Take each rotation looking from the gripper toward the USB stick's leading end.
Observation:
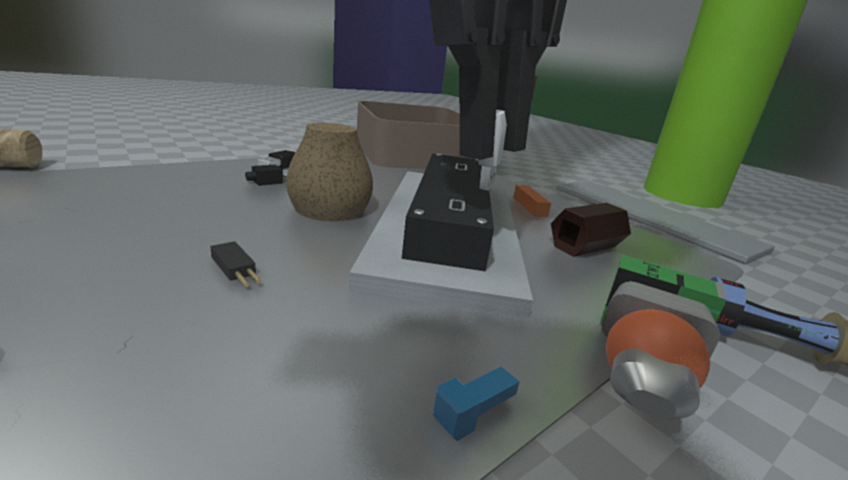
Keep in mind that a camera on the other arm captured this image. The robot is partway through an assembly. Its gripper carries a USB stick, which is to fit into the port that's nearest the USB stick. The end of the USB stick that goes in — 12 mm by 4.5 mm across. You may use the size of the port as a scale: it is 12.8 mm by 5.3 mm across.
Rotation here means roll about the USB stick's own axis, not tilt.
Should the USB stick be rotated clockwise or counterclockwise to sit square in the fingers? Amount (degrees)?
clockwise, 25°
